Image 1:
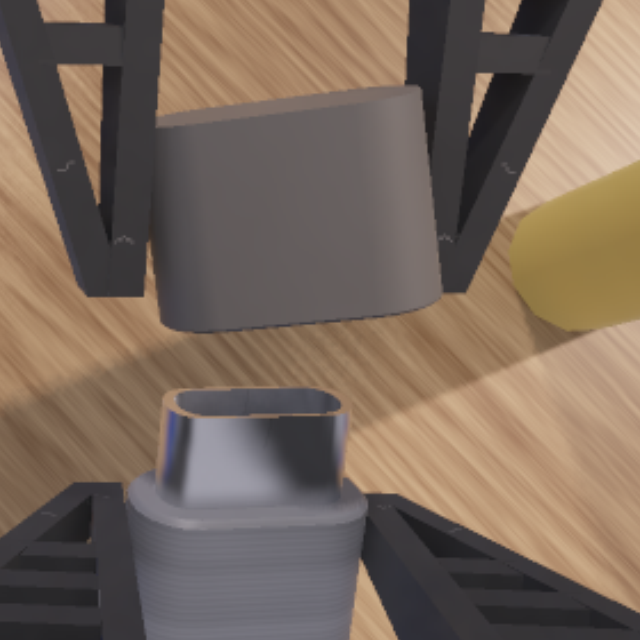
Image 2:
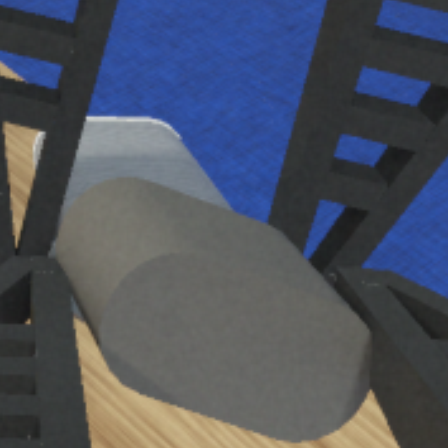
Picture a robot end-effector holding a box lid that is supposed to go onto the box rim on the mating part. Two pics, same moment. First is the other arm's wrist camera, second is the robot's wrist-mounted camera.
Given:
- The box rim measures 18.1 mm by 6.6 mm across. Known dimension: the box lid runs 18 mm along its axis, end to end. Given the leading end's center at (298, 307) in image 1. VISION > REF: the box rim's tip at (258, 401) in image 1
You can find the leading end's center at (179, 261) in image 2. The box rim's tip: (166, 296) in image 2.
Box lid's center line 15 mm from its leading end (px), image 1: (277, 137)
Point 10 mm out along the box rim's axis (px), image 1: (269, 301)
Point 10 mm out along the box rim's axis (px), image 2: (177, 323)
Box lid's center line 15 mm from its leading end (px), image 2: (229, 334)
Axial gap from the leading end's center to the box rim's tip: 11.7 mm
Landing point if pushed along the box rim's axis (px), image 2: (165, 234)
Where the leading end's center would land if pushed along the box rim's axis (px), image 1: (284, 430)
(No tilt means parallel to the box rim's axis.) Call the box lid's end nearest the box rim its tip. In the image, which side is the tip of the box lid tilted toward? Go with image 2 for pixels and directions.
Left
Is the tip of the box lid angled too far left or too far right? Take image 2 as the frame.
Too far left
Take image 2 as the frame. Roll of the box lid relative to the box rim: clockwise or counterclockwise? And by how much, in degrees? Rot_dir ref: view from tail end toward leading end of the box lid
Clockwise, 21 degrees
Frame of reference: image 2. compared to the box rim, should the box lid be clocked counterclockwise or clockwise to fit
counterclockwise
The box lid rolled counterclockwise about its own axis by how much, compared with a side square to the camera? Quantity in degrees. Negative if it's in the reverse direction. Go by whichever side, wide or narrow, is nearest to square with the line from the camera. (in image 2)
33
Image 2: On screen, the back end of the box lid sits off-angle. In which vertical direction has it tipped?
Down
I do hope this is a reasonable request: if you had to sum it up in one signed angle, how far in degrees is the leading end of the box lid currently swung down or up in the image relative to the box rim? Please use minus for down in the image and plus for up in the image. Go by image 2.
+10°
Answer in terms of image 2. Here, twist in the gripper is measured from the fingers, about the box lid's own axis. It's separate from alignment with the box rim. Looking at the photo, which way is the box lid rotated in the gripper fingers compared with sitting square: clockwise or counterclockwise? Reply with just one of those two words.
clockwise
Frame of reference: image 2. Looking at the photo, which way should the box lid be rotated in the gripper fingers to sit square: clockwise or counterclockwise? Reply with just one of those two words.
counterclockwise
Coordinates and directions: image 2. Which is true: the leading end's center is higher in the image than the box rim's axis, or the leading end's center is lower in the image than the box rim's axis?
Higher
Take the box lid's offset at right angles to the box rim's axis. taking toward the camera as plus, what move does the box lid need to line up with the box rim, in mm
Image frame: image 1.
-5.7 mm
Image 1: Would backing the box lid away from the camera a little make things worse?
No
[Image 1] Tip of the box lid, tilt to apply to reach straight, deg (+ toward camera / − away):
-5°
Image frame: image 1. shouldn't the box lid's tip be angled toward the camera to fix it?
no
